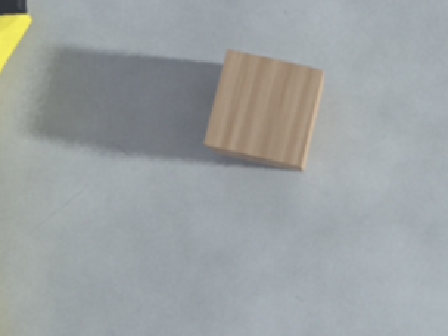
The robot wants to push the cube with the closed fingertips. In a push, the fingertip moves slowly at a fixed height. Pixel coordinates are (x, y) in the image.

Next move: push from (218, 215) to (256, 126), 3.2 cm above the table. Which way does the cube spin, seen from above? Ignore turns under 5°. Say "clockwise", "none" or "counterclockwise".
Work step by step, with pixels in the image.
In the image, it goes mostly up.
The center of mass is at (266, 112).
The push's line passes through the center of mass.
Pushing up, through the center of mass, slides it with almost no turn.
Answer: none
